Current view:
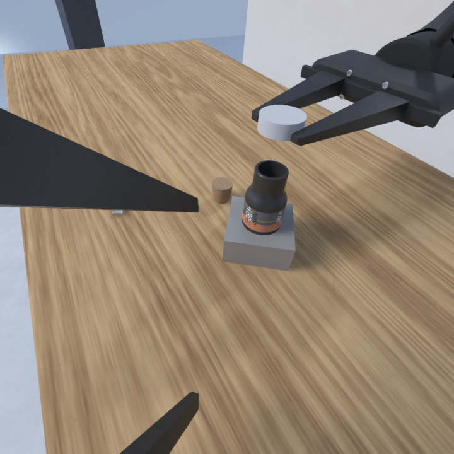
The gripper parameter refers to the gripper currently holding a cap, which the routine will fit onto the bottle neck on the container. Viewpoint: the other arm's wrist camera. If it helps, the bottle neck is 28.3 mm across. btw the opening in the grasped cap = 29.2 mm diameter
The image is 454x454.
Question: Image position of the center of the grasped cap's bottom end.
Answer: [280, 130]
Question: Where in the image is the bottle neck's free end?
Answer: [271, 169]
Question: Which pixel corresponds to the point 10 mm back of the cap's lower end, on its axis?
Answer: [282, 116]
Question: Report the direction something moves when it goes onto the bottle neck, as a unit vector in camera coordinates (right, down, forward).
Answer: [-0.05, 0.71, 0.70]
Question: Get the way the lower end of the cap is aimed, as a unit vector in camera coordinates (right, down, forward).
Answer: [-0.02, 0.72, 0.69]
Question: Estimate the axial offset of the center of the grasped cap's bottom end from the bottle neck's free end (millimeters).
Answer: 36.9 mm
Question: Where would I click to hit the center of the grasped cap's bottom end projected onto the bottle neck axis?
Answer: [280, 127]
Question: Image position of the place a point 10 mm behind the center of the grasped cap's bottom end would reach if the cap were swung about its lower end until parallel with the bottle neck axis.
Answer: [283, 116]
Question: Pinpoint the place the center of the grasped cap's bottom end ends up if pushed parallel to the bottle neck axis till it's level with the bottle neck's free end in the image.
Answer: [271, 172]
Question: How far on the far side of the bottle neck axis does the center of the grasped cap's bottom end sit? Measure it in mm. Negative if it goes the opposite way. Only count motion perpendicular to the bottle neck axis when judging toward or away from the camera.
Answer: -5.1
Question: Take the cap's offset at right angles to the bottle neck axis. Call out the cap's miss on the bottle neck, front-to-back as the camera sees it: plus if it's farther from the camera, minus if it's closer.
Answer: -5.1 mm
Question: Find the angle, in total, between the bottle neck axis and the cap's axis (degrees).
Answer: 2 degrees
